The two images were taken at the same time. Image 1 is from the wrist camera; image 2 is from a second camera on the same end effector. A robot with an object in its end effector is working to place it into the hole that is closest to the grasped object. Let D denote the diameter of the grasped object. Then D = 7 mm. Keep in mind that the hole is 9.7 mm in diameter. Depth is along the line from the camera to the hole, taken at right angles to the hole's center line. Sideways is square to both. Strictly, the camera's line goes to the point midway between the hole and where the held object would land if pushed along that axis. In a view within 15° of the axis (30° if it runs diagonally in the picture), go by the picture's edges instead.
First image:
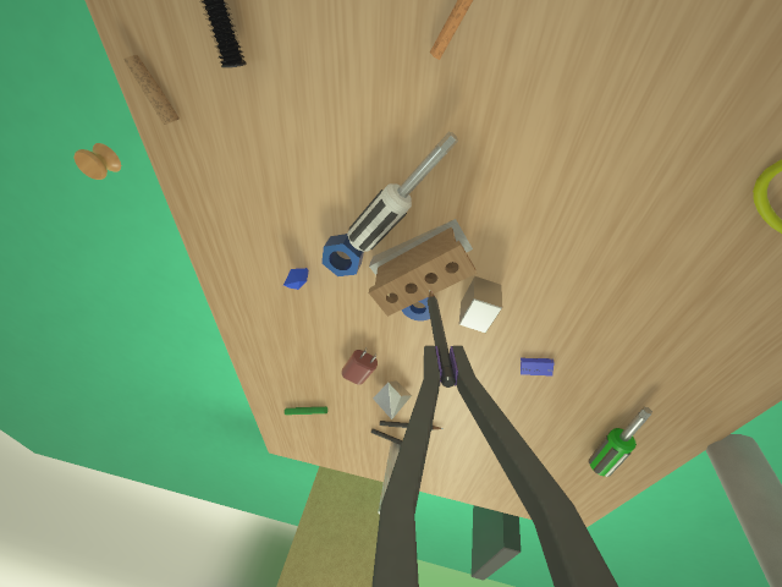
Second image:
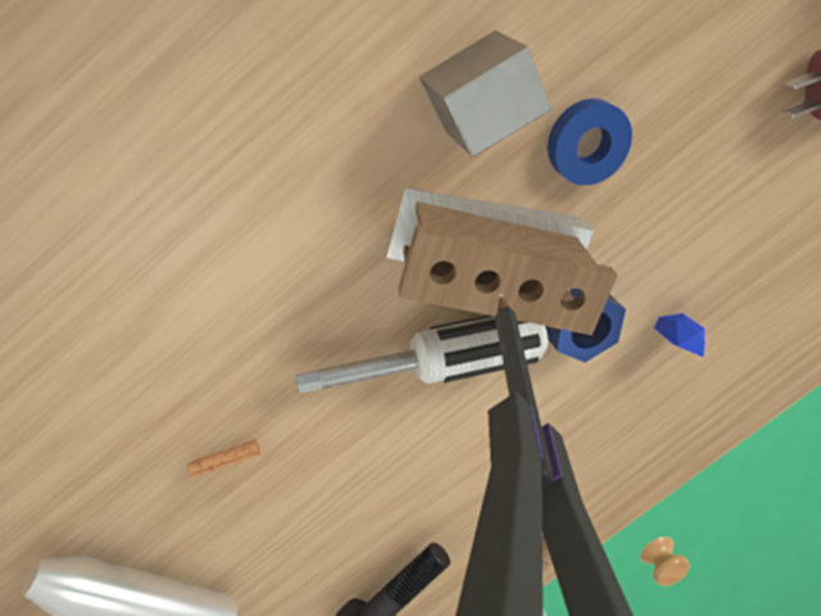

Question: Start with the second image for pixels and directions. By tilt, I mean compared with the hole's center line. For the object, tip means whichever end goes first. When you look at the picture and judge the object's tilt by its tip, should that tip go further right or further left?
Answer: The tip should go further left.
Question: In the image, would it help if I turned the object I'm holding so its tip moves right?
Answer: No
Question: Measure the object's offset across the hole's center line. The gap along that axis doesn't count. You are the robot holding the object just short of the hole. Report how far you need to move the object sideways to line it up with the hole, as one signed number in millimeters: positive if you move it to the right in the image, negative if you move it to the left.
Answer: -2.7 mm
